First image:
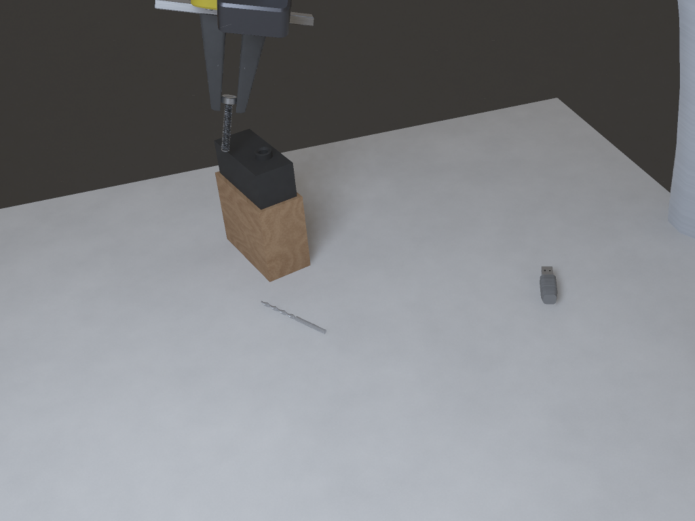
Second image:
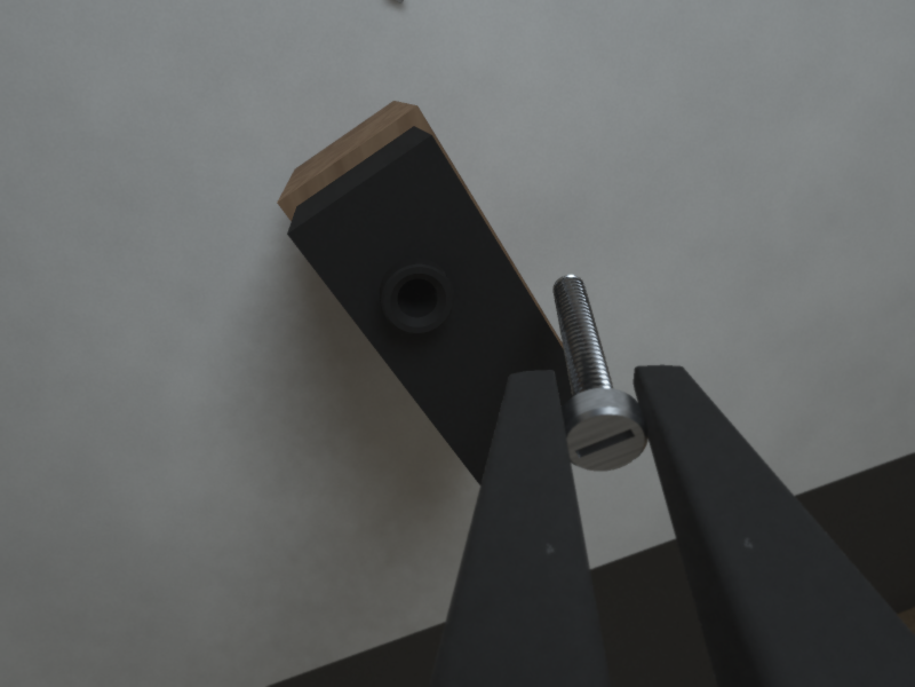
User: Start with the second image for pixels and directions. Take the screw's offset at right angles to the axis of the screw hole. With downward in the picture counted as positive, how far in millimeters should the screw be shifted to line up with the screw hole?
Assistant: +1.8 mm

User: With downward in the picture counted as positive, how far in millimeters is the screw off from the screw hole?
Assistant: -1.8 mm

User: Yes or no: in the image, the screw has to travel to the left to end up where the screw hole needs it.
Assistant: Yes

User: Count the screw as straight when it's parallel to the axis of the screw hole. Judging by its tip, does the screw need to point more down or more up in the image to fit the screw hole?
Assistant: down

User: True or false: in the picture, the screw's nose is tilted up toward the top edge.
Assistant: True

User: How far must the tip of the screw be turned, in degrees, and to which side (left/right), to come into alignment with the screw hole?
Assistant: 11 degrees, left

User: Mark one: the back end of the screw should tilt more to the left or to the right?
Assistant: right

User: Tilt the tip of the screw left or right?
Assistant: Left
